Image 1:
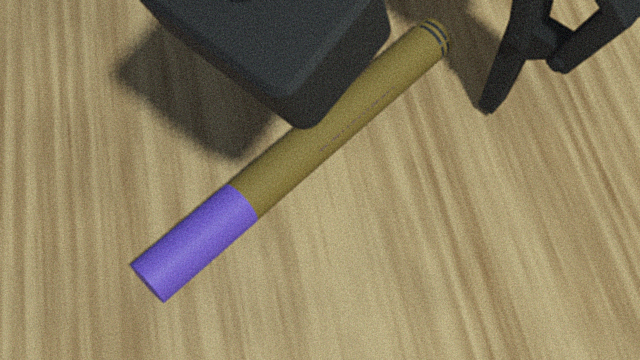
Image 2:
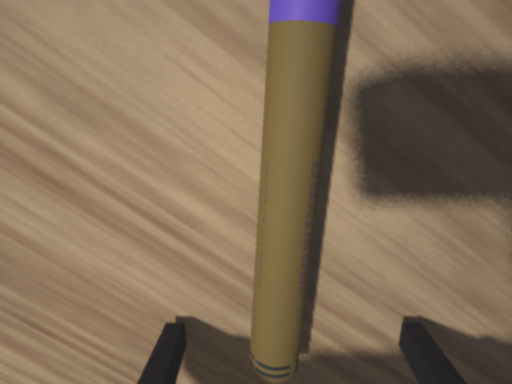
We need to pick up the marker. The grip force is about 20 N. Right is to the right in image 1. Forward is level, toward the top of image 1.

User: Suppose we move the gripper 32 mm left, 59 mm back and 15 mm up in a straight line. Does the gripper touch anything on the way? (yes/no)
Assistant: no
